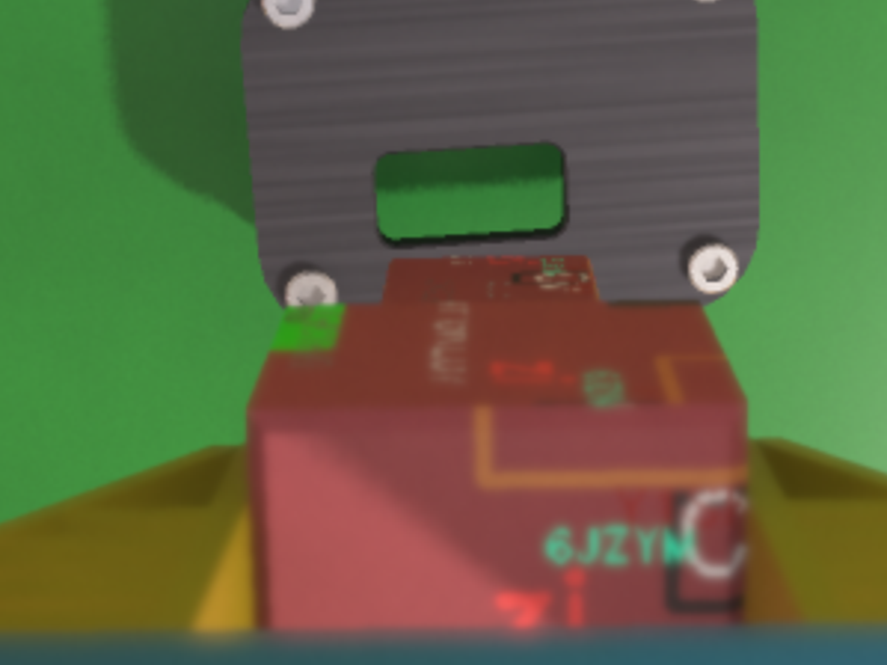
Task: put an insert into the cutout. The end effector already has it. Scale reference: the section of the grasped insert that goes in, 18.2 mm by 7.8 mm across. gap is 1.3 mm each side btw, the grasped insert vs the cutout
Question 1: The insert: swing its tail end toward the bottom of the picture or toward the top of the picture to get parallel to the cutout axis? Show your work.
Leading end at (489, 297)
50 mm back along its center line: (493, 441)
If it were straight, that would be at (538, 486)
The difference has a component of 44.5 px toward the top of the picture
At about 13.56 px/mm, that's 44.5 / 13.56 = 3.3 mm
Its tail end leans asin(3.3 / 50) = 4° that way, so its leading end points toward the bottom of the picture
So: down
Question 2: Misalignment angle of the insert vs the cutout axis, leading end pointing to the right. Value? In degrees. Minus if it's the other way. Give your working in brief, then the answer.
Leading end at (489, 297)
50 mm back along its center line: (493, 441)
If it were straight, that would be at (538, 486)
The difference has a component of 45.1 px to the left
At about 14.34 px/mm, that's 45.1 / 14.34 = 3.1 mm
Its tail end leans asin(3.1 / 50) = 4° that way, so its leading end points to the right
So: 4
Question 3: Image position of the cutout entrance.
(470, 195)
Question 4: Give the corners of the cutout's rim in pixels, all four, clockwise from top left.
(373, 155), (563, 143), (566, 235), (379, 247)
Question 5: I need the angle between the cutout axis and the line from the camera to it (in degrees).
13°
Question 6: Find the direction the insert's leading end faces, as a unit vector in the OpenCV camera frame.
[0.01, -0.24, 0.97]
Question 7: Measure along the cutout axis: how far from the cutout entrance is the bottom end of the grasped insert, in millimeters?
Can't tell exactly from nearly end-on: roughly 27 to 53 mm. A look from the side would settle it.
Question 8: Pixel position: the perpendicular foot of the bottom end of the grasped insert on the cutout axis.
(499, 301)
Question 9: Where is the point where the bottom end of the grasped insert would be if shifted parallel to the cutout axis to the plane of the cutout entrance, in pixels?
(462, 191)
